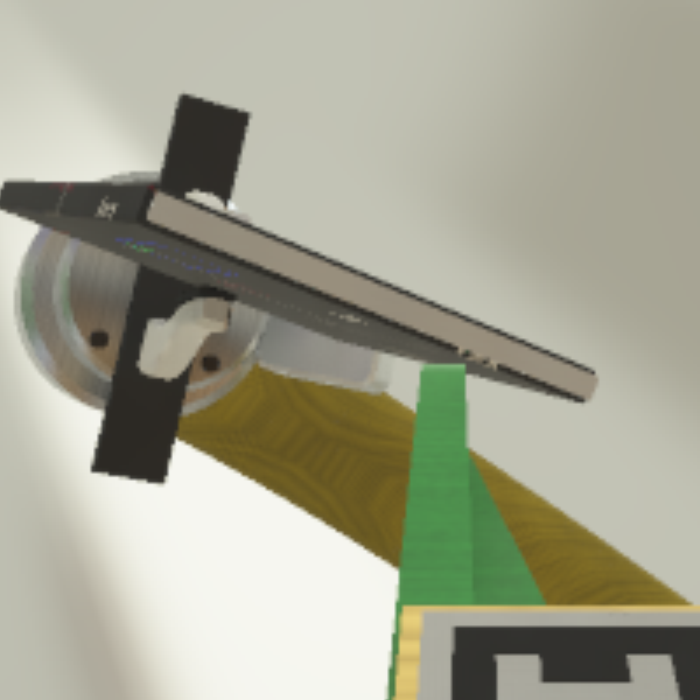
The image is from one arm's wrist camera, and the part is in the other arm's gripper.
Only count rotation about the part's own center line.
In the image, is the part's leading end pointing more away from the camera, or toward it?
Toward
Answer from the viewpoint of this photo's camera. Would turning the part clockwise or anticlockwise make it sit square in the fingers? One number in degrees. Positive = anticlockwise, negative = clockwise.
+7
